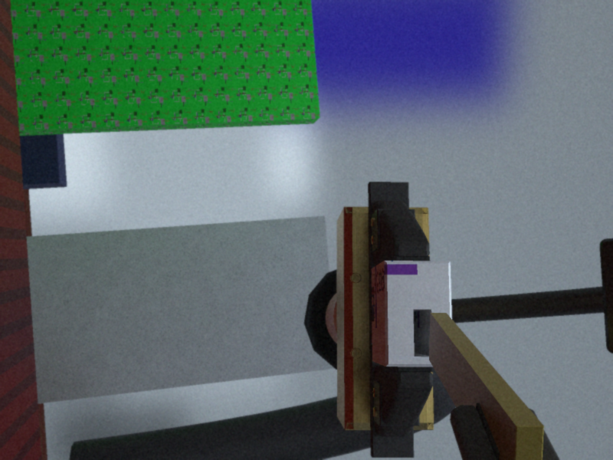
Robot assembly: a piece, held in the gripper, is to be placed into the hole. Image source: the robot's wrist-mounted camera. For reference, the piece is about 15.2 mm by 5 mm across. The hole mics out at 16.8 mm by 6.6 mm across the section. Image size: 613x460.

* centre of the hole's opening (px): [422, 332]
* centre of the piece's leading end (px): [437, 336]
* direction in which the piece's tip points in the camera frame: [0.01, -0.11, 0.99]
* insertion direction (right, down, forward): [-0.03, 0.15, 0.99]
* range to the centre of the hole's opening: 23.1 cm
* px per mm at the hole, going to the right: 2.8
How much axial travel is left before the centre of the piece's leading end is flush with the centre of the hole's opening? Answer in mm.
Unclear from nearly end-on: probably 10 to 35 mm. A look from the side would help.
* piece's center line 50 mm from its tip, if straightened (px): [488, 340]
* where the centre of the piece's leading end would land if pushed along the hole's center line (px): [418, 334]
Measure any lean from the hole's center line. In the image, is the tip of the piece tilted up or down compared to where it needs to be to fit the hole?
up
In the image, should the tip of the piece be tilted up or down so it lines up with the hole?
down
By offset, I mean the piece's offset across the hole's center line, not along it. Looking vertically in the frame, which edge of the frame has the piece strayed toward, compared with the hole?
The bottom edge
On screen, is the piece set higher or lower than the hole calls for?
lower
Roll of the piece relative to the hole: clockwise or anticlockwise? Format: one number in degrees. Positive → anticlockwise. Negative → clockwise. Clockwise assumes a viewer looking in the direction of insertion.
0
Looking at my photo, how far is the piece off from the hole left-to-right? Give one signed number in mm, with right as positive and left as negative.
-1.5 mm
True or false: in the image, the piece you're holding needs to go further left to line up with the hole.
False
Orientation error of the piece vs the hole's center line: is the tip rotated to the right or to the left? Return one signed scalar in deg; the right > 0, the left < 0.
3
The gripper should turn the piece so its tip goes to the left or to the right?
So the tip goes to the left.
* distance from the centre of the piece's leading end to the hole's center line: 1.7 mm
